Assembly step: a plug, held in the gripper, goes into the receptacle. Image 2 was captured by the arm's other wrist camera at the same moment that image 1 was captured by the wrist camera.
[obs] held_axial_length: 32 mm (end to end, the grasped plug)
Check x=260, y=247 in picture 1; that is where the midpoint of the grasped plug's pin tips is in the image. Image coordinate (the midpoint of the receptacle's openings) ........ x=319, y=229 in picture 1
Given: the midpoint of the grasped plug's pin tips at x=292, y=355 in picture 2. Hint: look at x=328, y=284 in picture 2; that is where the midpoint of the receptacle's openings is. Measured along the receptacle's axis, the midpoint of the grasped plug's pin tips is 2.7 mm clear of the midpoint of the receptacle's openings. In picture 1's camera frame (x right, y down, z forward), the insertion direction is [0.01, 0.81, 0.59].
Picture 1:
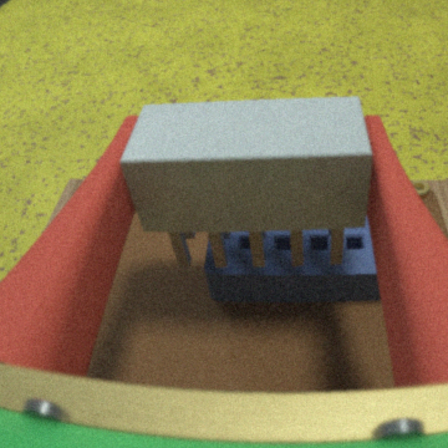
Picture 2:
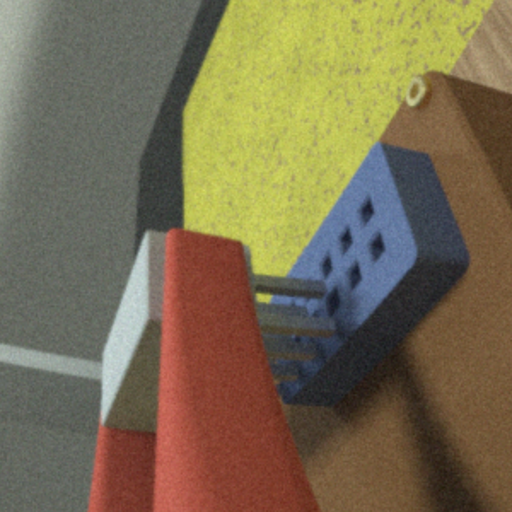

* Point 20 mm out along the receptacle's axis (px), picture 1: x=322, y=162
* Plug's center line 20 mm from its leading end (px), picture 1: x=251, y=179
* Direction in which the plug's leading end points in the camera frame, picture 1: [0.04, 0.80, 0.60]
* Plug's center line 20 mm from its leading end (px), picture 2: x=188, y=346
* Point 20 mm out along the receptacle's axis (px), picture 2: x=225, y=269
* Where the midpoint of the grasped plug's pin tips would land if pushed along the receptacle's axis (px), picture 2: x=305, y=356
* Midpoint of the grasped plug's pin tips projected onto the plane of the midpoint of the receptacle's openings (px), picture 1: x=260, y=255

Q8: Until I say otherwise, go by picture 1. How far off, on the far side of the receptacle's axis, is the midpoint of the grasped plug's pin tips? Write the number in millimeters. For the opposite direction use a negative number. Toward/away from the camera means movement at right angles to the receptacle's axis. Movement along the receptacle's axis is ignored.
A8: -8

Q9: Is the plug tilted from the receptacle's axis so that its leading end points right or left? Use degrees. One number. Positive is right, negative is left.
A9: 2

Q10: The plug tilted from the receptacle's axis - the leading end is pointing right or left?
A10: Right
